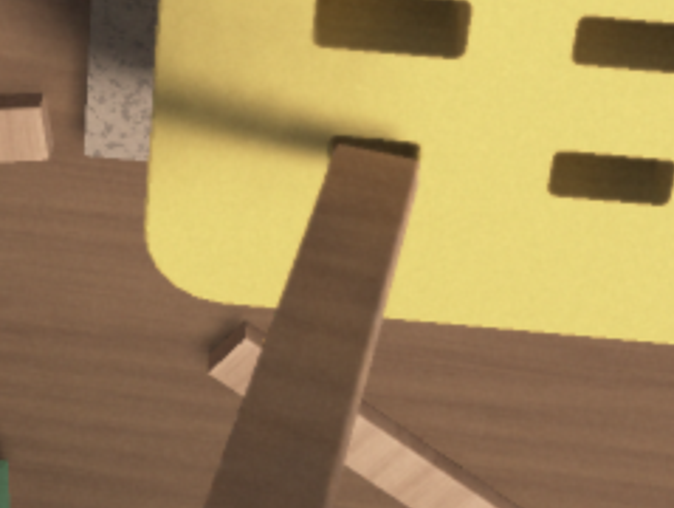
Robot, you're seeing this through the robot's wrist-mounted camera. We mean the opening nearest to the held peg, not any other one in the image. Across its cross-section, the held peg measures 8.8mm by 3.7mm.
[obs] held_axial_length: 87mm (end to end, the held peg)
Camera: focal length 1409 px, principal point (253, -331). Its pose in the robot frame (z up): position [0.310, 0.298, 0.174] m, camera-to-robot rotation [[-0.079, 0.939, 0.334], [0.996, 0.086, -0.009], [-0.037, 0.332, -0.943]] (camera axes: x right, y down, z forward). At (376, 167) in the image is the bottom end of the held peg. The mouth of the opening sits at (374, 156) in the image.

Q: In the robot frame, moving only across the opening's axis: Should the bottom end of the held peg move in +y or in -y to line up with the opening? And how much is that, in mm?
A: 0.0 mm
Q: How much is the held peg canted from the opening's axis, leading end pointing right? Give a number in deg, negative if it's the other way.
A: 14
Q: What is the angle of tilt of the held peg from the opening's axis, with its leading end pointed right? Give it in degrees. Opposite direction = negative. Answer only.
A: 14
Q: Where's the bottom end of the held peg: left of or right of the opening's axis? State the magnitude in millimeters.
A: 0.2 mm right
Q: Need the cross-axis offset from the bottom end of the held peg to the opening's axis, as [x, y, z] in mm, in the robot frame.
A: [0.9, 0.0, 0.0]
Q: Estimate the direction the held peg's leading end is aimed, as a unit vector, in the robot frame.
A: [0.00, 0.24, -0.97]
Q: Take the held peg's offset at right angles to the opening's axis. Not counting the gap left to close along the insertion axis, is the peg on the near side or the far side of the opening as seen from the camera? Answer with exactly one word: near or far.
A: near
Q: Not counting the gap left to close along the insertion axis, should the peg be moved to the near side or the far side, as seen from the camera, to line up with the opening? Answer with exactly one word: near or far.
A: far
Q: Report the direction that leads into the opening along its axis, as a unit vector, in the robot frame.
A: [0.00, 0.00, -1.00]
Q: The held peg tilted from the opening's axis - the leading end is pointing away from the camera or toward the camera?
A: Away
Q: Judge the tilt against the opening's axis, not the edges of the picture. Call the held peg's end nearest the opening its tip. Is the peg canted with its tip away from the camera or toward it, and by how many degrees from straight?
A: Tip away from the camera, 3°
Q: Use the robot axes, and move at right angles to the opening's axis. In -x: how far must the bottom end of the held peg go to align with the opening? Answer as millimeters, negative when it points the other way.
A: -0.9
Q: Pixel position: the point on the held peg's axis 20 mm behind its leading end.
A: (332, 305)
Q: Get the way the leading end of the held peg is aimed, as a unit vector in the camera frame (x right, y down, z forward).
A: [0.28, -0.30, 0.91]
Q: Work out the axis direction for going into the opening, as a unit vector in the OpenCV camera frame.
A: [0.04, -0.33, 0.94]
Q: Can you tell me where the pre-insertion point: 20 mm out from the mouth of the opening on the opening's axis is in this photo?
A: (383, 300)
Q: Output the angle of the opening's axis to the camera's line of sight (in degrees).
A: 38
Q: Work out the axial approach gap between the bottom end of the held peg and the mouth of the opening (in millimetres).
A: 2.8
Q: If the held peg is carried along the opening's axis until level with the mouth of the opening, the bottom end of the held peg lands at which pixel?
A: (375, 149)
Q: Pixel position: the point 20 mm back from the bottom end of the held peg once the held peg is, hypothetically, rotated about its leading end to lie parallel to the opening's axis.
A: (386, 315)
